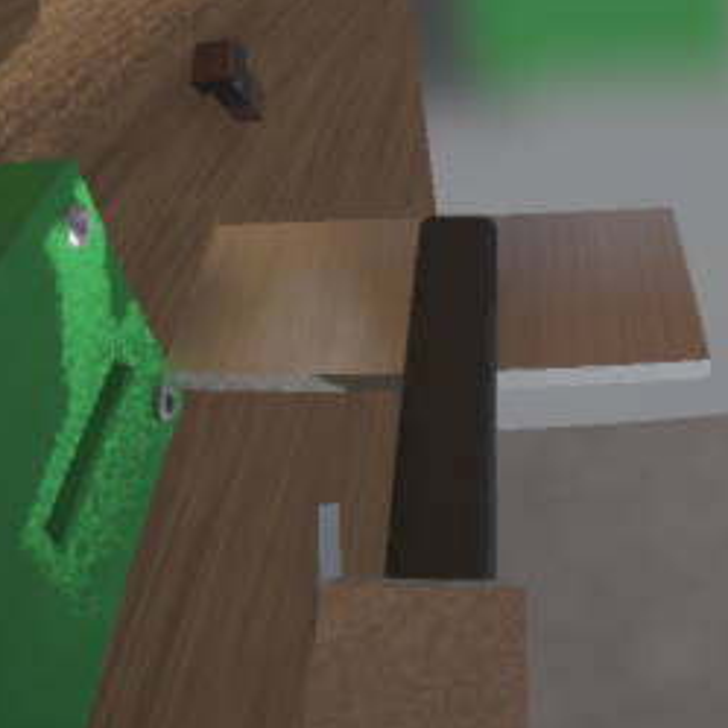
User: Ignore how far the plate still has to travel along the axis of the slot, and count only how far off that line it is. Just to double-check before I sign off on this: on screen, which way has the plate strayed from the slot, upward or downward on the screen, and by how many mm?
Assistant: Upward, 17 mm

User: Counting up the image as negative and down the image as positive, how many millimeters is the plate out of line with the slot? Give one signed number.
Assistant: -17 mm

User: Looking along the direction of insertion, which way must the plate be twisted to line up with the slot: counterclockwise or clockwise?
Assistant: clockwise

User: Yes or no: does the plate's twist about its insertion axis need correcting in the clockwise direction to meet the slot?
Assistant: Yes

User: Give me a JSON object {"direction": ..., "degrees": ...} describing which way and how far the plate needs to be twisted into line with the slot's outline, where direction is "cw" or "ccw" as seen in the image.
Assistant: {"direction": "cw", "degrees": 3}

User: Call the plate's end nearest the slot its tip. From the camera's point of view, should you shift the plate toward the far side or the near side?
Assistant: The near side
